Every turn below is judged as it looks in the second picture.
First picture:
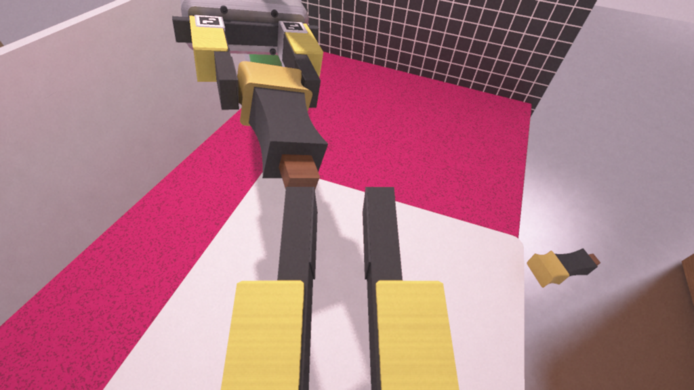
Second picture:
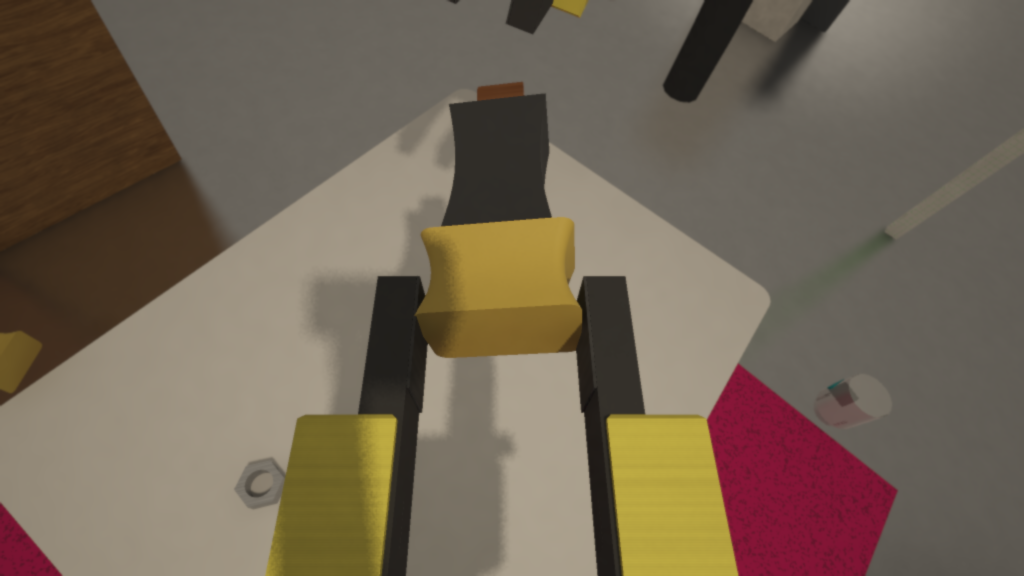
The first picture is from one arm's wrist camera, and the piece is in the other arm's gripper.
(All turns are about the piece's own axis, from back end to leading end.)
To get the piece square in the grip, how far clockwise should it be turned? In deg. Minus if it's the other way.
8
